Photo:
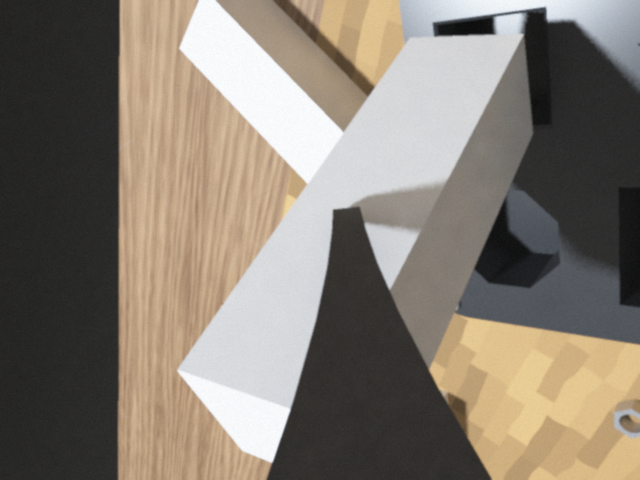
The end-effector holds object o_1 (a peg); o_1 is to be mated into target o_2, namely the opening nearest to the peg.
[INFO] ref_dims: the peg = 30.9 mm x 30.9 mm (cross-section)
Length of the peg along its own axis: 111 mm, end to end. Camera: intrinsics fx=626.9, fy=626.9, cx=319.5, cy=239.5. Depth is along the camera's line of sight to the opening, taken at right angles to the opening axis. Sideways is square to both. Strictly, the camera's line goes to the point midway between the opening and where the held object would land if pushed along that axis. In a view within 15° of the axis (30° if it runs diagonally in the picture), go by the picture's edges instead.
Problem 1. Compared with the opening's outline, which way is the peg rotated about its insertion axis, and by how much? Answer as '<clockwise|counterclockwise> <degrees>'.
clockwise 5
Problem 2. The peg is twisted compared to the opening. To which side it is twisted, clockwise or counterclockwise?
Clockwise
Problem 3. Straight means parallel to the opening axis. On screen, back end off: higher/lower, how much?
Lower, 19°
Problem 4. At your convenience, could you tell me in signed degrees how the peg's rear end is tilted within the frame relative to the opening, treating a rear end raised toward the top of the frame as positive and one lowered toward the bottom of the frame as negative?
-19°
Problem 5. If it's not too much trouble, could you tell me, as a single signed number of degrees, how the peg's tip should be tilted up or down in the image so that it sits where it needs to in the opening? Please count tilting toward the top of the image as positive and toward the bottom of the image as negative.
-19°
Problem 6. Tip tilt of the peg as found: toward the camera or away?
As found, the tip is tilted 9° toward the camera.
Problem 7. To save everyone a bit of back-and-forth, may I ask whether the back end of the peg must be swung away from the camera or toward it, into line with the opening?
Toward
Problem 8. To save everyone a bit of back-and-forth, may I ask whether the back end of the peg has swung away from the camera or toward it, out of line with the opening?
Away
